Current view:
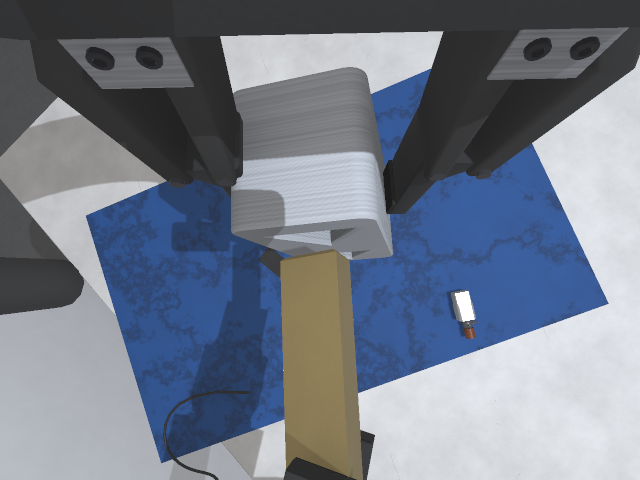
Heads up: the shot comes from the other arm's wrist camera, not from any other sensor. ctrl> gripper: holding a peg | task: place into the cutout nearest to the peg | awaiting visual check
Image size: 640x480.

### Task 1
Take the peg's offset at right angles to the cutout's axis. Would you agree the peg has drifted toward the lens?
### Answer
Yes
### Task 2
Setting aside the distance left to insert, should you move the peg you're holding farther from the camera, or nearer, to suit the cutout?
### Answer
Farther
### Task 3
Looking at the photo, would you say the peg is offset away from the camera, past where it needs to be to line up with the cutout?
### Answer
No
